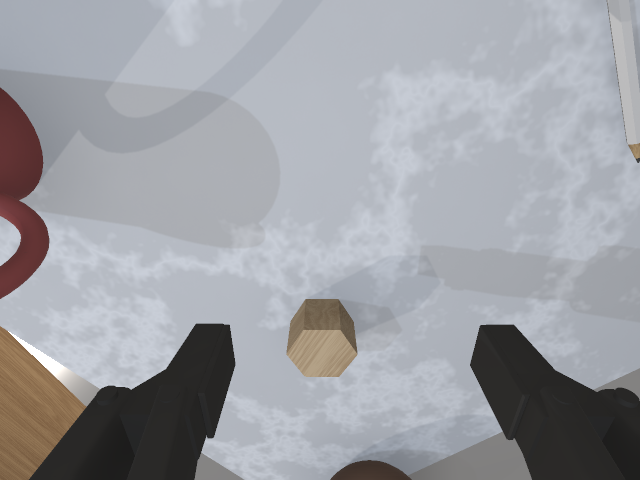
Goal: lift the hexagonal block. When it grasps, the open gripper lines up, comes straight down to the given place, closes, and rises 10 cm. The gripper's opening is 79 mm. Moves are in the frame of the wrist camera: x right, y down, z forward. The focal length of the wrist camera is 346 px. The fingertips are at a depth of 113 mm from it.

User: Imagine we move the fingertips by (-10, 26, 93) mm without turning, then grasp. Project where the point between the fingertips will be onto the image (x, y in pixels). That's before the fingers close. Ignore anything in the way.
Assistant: (321, 340)

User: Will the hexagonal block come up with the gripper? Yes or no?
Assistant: Yes

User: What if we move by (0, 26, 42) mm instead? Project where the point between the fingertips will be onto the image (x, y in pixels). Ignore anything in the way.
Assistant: (344, 374)

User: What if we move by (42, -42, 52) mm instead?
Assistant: (429, 224)

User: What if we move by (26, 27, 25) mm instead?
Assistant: (411, 391)

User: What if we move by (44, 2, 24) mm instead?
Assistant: (458, 331)
